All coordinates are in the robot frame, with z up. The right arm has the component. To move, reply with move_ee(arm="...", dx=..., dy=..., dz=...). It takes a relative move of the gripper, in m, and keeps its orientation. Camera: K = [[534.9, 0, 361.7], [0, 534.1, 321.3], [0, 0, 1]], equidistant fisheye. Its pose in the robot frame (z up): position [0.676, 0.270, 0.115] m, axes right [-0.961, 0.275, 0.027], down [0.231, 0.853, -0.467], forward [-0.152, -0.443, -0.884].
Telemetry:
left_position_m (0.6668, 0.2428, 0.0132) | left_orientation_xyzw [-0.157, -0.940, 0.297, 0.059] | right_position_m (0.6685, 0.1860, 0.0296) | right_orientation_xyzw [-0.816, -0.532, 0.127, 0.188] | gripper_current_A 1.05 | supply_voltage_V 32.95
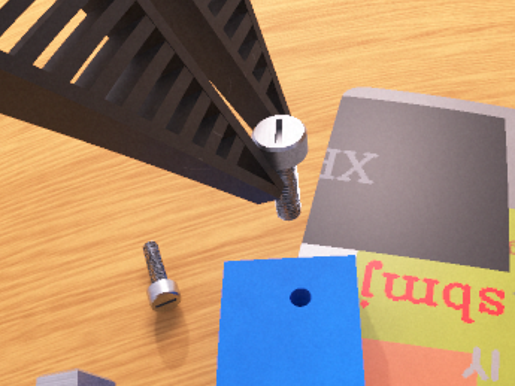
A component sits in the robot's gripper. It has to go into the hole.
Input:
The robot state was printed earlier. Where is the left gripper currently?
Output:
(0.6668, 0.2428, 0.0132)

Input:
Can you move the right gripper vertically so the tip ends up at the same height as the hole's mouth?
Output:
move_ee(arm="right", dx=0.0000, dy=0.0000, dz=-0.0407)
